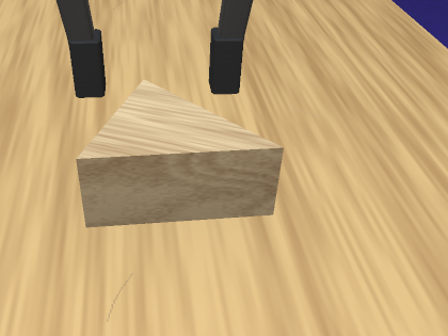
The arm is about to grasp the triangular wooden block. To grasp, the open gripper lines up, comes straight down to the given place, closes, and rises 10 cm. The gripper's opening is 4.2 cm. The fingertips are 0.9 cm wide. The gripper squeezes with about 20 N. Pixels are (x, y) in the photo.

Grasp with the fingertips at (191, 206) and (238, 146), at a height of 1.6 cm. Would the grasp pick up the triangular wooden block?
Yes.
